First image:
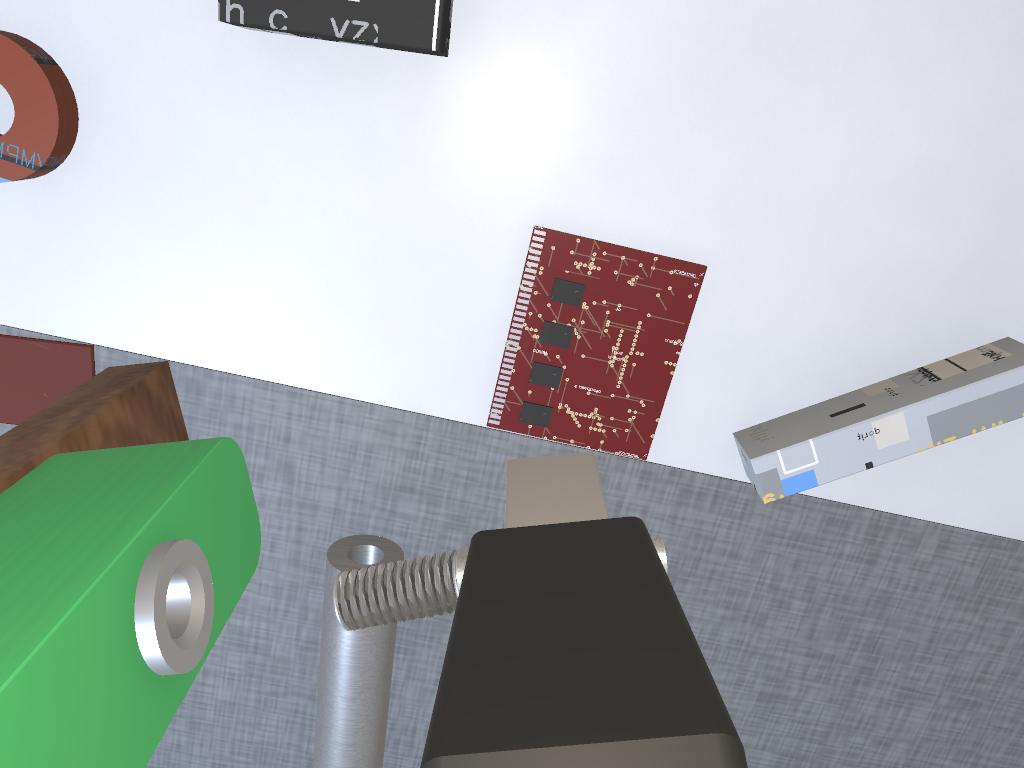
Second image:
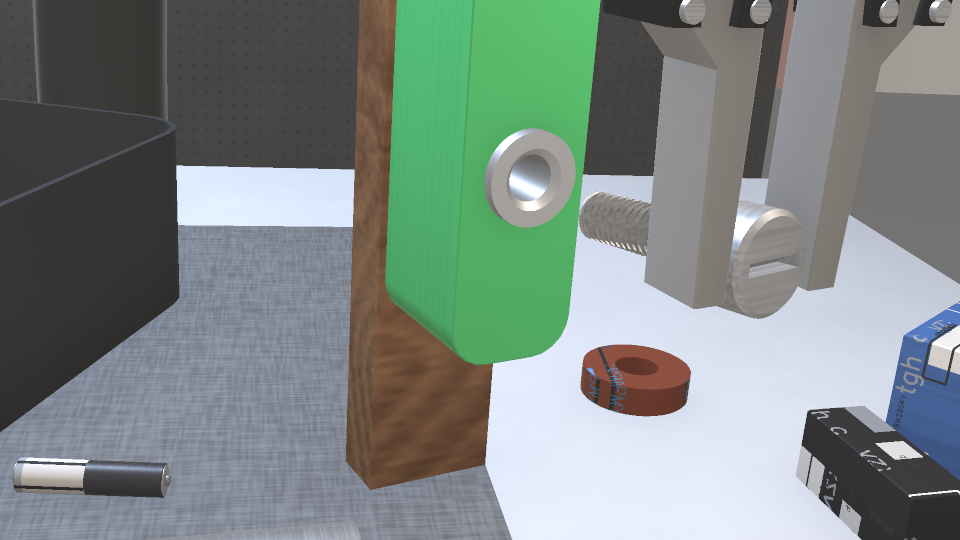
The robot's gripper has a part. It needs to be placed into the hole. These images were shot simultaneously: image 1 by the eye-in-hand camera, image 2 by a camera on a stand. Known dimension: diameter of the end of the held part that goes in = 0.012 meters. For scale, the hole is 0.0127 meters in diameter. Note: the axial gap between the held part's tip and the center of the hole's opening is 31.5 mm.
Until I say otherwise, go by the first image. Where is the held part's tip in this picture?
[344, 601]
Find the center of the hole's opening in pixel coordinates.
[186, 604]
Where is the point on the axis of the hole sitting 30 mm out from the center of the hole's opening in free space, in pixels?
[335, 591]
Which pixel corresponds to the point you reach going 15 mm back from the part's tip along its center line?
[416, 588]
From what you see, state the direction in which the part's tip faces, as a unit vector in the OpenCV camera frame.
[-0.96, 0.21, 0.16]
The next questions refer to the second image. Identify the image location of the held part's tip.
[595, 215]
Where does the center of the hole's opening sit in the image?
[534, 180]
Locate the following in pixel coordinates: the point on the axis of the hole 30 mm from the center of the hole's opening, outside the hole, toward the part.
[600, 212]
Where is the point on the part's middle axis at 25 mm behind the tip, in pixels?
[674, 237]
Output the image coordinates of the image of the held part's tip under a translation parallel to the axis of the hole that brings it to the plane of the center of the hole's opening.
[526, 180]
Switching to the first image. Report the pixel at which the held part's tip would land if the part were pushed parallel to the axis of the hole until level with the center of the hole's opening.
[189, 615]
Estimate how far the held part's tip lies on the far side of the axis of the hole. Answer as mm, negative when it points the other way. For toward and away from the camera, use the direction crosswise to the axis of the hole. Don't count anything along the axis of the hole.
1.2
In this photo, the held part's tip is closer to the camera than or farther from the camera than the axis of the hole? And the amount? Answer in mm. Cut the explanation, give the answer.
1.2 mm farther
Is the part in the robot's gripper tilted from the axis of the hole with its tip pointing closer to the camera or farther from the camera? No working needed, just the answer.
farther
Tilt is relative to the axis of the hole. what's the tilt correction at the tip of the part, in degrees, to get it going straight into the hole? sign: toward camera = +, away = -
+8°
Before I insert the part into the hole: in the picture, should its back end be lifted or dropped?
Dropped
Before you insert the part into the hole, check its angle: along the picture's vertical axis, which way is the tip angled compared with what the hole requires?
Down
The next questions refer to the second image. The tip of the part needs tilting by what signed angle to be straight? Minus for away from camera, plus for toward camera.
-6°
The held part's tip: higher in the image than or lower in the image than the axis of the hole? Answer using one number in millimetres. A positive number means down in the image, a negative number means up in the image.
1.0
